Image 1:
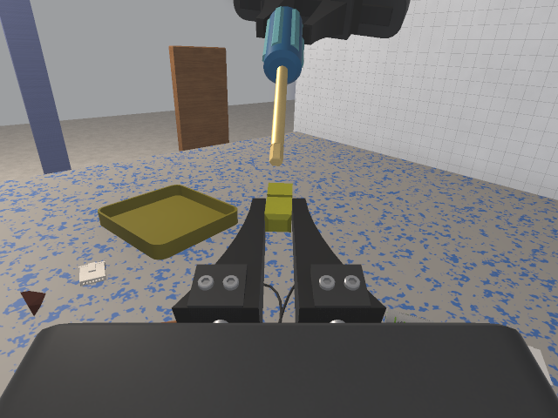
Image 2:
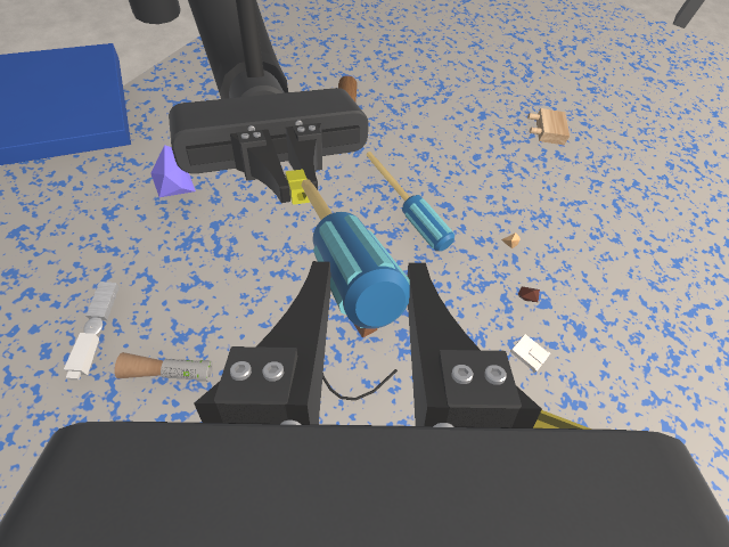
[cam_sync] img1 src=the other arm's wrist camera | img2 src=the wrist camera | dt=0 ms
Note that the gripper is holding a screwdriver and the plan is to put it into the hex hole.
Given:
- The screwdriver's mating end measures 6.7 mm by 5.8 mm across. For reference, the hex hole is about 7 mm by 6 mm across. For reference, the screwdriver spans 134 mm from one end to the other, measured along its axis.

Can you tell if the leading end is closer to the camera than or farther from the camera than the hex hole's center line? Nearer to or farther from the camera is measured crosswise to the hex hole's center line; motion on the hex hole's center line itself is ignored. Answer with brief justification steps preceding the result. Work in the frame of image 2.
Image 2: leading end at x=306, y=184, hex hole at x=301, y=196
Image 1: leading end at x=276, y=162, hex hole at x=280, y=191
Let g be the gap along the axis, d the offset away from image 2's camera, and s the offset to the right in image 2
s ≈ 5.4 mm
In image 2 it looks -5.7 mm out along the axis: 0.57 g + 0.82 d - 0.01 s = -5.7
In image 1 it looks 13.7 mm out along the axis: 0.61 g - 0.78 d + 0.14 s = 13.7
Solving: g = 6.6 mm, d = -11.5 mm
=> Closer
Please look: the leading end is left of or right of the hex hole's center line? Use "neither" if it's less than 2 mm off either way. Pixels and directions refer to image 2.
Right
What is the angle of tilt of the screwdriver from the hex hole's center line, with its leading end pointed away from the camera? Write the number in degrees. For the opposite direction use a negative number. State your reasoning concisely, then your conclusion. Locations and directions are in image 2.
Leading end at x=306, y=184
50 mm back along its center line: x=325, y=214
If it were straight, that would be at x=326, y=236
The difference has a component of 18.9 px closer to the camera
At about 1.58 px/mm, that's 18.9 / 1.58 = 12.0 mm
Its back end leans asin(12.0 / 50) = 14° that way, so its leading end points farther from the camera
=> 14
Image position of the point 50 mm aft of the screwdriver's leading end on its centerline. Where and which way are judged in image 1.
x=280, y=96
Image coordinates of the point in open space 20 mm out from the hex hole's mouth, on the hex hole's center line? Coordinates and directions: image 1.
x=282, y=168
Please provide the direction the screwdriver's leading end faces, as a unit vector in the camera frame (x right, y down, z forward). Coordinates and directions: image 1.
[-0.05, 0.82, -0.57]
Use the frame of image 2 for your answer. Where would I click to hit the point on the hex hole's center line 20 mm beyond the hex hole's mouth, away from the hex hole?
x=307, y=215
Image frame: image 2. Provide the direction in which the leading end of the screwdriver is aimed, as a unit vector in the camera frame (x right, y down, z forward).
[-0.29, -0.47, 0.83]
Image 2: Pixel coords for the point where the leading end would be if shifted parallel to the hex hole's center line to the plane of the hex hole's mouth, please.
x=304, y=178
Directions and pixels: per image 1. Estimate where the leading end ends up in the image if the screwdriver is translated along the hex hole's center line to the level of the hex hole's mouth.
x=275, y=170
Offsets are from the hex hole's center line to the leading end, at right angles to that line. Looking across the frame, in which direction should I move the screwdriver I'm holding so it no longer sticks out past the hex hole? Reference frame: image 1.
To the right.
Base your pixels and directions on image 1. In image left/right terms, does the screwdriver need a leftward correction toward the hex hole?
No
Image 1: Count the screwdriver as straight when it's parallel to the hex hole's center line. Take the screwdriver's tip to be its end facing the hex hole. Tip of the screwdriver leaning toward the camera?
No
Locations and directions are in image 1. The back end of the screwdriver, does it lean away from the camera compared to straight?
No
